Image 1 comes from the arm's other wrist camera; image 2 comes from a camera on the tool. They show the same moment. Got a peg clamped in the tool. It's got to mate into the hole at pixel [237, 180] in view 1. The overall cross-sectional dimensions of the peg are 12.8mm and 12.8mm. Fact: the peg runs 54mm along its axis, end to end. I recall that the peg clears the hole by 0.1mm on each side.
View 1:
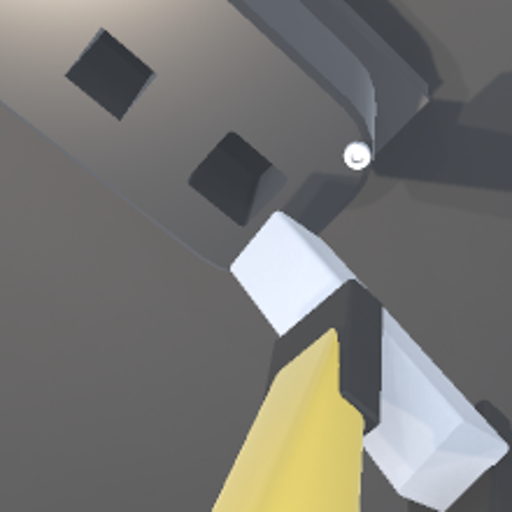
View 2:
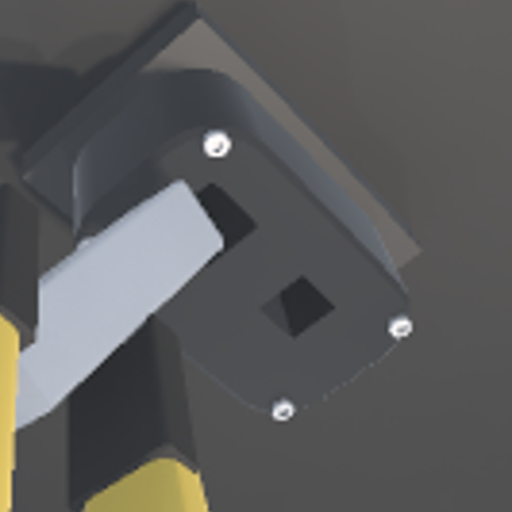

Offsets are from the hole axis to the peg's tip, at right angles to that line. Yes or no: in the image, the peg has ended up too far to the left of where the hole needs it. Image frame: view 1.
No

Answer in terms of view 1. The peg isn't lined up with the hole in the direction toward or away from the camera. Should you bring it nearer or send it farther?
Nearer

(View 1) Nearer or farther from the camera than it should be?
farther

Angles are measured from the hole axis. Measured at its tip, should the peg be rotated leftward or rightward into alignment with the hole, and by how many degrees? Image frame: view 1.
Rightward, 31°

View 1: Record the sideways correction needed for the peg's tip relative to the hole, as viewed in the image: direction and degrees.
Right, 31°
